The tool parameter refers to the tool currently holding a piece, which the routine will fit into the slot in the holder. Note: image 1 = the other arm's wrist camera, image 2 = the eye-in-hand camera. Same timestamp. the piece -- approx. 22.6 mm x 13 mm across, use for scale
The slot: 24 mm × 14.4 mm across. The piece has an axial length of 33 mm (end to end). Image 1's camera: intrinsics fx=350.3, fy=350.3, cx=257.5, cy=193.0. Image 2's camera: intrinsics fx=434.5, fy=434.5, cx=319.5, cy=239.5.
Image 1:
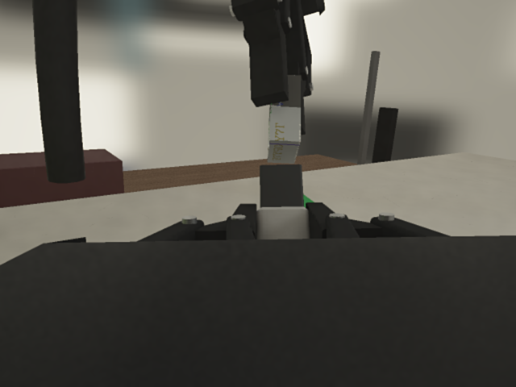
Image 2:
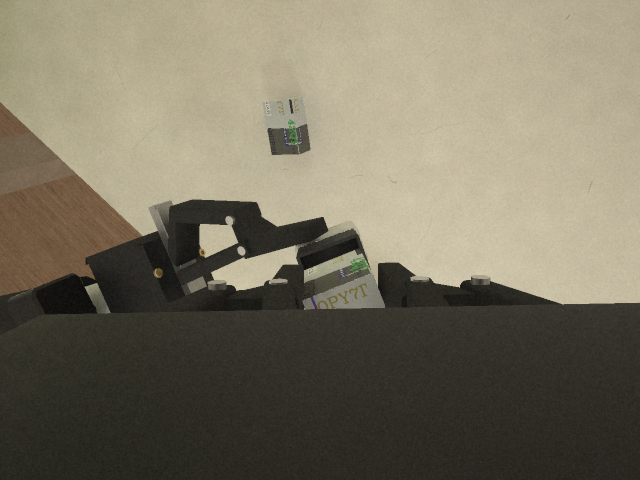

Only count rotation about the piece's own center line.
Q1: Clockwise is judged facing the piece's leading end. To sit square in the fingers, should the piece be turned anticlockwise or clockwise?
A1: Anticlockwise
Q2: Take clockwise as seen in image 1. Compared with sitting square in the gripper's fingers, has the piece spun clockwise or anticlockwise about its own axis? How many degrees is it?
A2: 21° clockwise
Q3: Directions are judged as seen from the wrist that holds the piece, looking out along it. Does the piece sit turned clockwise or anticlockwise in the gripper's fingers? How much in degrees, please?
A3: 21° anticlockwise
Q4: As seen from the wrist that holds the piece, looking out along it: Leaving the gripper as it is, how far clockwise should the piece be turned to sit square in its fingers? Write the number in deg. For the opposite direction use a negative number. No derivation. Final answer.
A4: +21
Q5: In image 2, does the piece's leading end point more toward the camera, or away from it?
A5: Away
